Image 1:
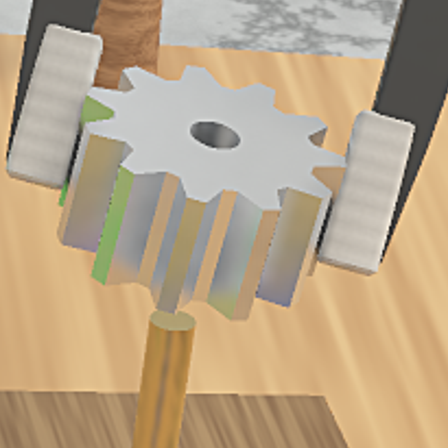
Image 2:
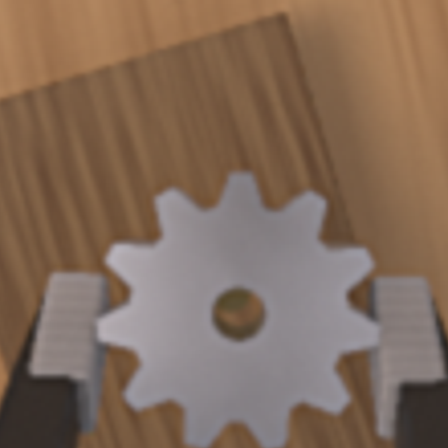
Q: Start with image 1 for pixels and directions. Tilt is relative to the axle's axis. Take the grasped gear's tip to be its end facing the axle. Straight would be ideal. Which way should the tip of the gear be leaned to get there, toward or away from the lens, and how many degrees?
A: Toward the lens, 5°

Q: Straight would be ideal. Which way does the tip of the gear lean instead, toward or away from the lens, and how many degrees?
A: Away from the lens, 5°

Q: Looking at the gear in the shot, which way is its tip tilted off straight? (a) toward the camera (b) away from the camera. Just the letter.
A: b

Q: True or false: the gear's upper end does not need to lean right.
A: true
